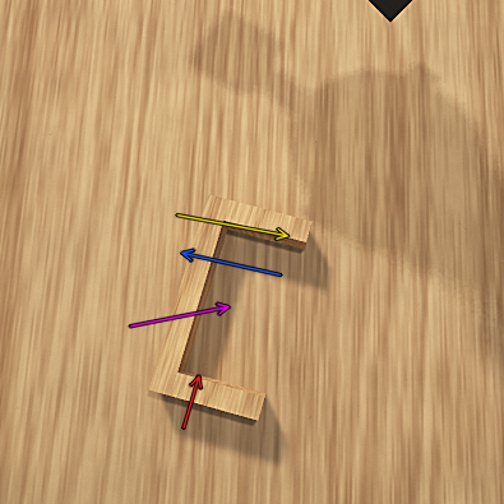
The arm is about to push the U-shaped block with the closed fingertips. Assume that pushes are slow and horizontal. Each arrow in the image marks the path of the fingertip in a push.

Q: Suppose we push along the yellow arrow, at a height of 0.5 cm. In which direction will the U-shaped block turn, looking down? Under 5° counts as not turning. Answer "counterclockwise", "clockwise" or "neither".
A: clockwise
